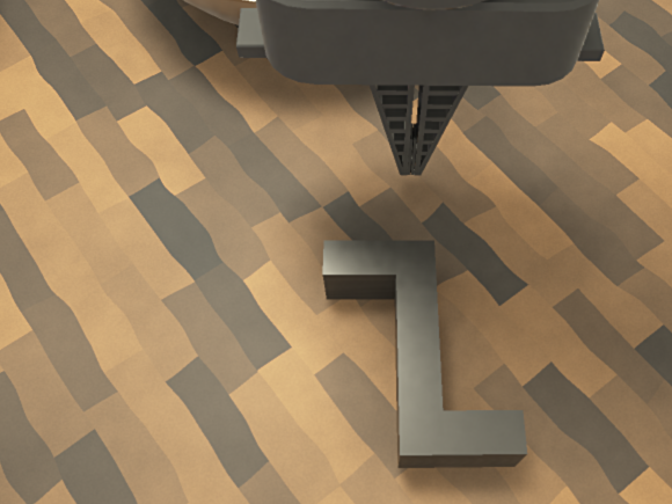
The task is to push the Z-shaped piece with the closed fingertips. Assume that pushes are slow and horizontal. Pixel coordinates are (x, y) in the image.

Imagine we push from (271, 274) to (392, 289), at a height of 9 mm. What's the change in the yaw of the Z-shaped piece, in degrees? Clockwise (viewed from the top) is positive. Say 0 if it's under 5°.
20

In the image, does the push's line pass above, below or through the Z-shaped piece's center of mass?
Above it

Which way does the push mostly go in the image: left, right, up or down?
right
